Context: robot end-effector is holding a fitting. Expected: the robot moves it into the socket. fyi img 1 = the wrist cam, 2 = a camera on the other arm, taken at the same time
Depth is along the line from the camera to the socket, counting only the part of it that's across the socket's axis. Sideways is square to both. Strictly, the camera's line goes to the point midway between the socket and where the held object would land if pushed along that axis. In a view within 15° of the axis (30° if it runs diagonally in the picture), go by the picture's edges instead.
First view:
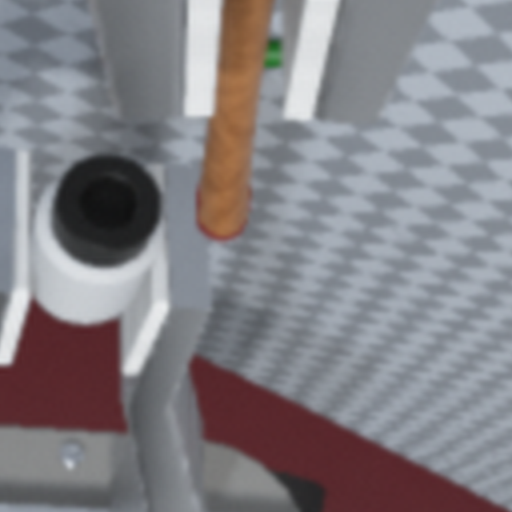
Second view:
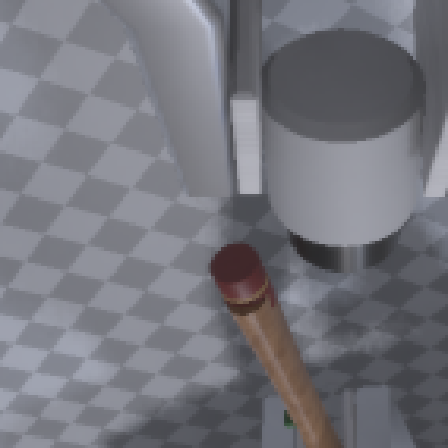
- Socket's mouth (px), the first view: [109, 200]
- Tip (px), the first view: [221, 218]
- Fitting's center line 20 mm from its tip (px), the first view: [229, 143]
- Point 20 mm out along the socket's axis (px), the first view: [138, 126]
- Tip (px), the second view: [233, 262]
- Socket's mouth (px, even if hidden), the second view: [343, 230]
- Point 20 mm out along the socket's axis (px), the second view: [345, 326]
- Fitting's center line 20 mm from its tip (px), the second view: [277, 351]
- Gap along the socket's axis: 3 mm
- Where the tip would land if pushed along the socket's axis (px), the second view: [231, 248]
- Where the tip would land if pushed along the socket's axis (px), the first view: [216, 227]
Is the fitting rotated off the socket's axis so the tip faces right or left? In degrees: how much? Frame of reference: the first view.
9.5° right
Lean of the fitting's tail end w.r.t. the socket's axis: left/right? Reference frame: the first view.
Left
